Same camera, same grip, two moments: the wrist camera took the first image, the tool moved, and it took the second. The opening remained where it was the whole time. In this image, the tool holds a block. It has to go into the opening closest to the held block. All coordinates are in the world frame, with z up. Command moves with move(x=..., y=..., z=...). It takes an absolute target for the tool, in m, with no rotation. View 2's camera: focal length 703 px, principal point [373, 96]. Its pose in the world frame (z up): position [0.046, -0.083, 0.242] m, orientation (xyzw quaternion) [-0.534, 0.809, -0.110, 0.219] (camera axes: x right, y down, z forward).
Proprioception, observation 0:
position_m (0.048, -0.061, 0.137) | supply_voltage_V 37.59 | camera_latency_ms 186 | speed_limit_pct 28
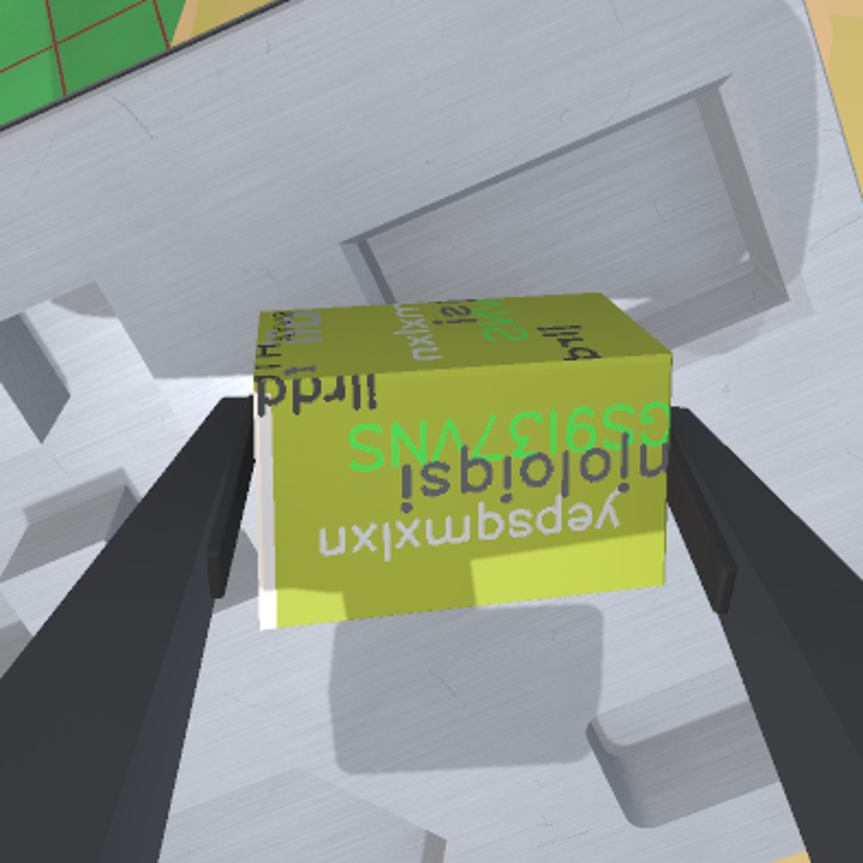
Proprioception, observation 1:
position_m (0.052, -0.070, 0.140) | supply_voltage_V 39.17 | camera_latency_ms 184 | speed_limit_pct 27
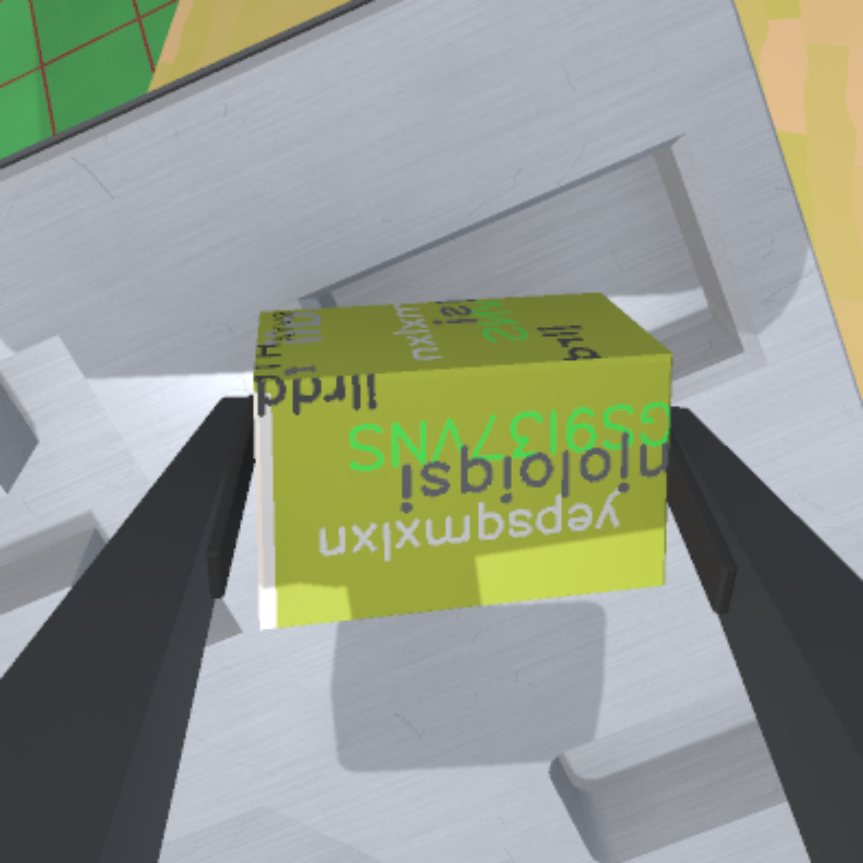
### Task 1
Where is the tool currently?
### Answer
(0.052, -0.070, 0.140)
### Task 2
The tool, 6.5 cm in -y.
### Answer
move(x=0.052, y=-0.135, z=0.140)
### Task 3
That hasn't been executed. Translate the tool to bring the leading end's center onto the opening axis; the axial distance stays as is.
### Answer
move(x=0.053, y=-0.088, z=0.140)
